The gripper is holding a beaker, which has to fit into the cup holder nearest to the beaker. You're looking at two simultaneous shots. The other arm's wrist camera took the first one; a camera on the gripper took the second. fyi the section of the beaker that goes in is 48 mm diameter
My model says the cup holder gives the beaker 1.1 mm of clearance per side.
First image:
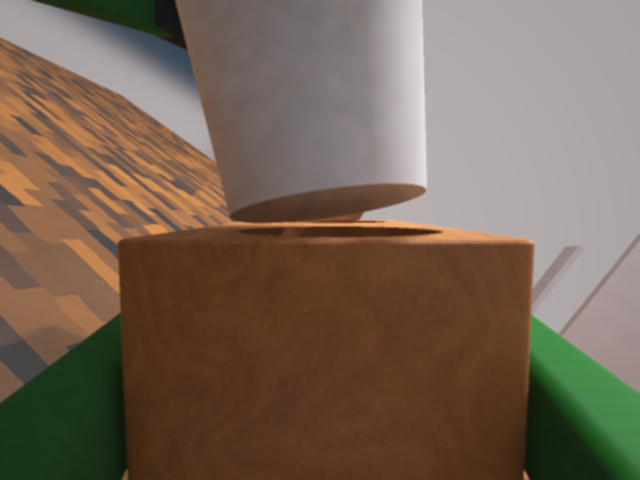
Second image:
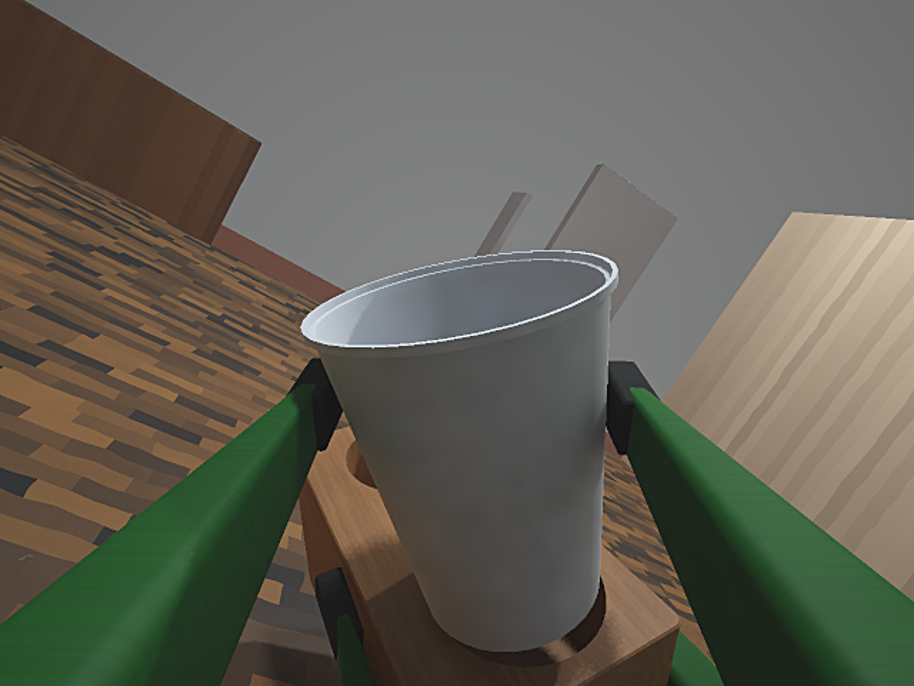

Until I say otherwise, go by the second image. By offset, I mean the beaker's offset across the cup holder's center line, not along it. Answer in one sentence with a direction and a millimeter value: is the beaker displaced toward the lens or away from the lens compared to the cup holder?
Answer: It is displaced 2.6 mm toward the lens.
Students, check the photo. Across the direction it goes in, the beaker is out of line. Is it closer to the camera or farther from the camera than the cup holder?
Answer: Closer
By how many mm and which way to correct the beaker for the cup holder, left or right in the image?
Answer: 1.6 mm right
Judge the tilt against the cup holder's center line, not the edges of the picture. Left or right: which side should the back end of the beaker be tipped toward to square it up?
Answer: Right
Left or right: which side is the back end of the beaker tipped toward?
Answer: Left
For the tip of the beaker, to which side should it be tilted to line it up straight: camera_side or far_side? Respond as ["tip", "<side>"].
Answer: ["tip", "far_side"]
